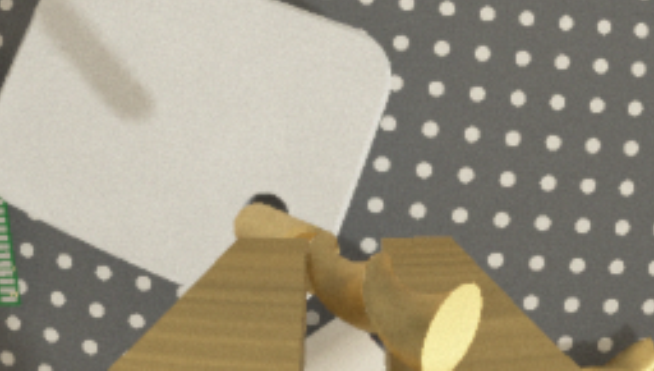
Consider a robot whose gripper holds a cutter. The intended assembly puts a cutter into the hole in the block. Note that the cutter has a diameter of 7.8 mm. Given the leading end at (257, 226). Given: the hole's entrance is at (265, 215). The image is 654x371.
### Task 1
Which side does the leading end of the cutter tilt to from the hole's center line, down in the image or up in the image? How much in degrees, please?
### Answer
1 degree up
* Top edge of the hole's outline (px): (265, 192)
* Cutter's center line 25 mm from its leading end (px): (291, 247)
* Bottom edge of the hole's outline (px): (264, 238)
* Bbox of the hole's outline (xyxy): [241, 192, 289, 238]
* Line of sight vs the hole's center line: 7 degrees
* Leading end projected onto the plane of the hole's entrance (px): (270, 215)
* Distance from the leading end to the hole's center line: 1.0 mm
